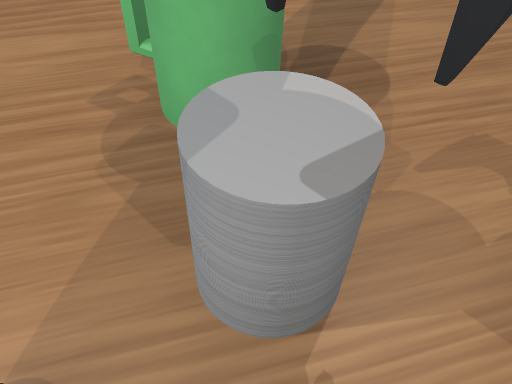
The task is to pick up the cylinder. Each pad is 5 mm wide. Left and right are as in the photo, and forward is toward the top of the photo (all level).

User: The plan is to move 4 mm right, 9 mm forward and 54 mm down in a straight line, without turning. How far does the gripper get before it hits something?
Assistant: All the way
